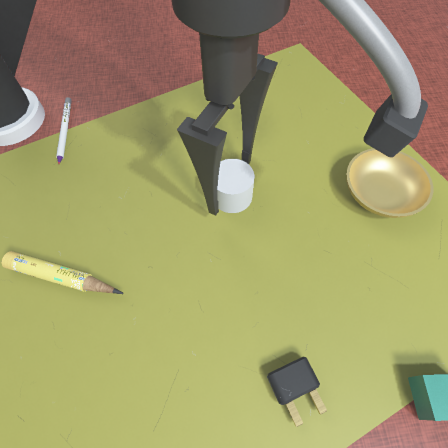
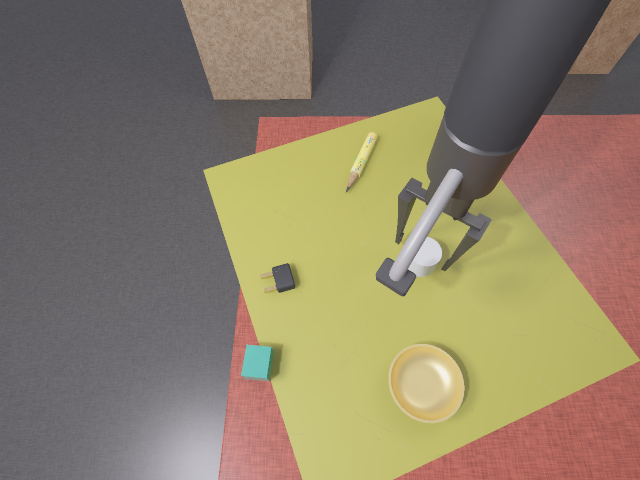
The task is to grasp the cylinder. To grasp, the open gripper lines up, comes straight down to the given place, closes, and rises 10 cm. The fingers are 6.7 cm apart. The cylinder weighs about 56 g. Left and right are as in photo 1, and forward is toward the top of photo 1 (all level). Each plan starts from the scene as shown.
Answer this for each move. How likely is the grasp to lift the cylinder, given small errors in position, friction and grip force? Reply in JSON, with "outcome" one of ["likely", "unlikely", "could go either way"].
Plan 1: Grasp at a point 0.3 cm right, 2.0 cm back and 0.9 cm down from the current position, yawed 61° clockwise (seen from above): {"outcome": "unlikely"}
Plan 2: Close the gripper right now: {"outcome": "likely"}
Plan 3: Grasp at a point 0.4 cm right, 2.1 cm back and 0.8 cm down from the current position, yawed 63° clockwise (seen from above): {"outcome": "unlikely"}
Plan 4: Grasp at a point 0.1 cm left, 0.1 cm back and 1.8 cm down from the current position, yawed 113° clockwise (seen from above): {"outcome": "likely"}
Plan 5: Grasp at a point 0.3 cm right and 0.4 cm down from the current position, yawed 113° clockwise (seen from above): {"outcome": "likely"}
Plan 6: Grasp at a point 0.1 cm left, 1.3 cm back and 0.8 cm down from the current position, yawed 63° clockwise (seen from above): {"outcome": "could go either way"}
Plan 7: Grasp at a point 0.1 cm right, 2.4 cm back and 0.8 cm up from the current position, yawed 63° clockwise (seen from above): {"outcome": "unlikely"}
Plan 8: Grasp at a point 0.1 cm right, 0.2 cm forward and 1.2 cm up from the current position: {"outcome": "likely"}
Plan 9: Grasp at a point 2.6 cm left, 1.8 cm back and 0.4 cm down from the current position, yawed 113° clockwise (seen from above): {"outcome": "unlikely"}
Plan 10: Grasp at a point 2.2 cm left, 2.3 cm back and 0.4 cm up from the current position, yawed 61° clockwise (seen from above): {"outcome": "unlikely"}
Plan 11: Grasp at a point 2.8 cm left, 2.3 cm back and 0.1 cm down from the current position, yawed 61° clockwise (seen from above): {"outcome": "unlikely"}
